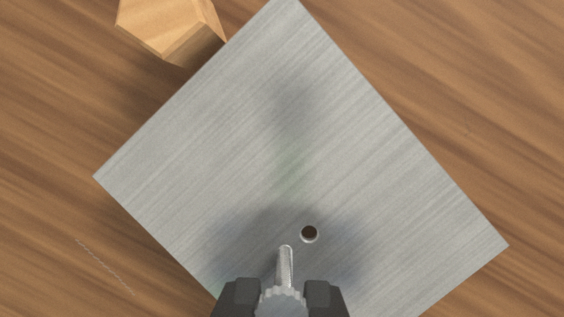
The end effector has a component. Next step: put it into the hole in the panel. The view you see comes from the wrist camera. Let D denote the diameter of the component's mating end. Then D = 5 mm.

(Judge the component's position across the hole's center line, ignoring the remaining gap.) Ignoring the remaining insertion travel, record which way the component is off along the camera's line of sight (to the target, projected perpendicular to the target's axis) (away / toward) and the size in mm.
Away, 4.2 mm

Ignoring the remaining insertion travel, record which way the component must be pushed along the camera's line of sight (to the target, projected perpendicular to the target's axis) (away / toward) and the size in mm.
Toward, 4.2 mm

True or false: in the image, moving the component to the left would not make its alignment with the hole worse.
False
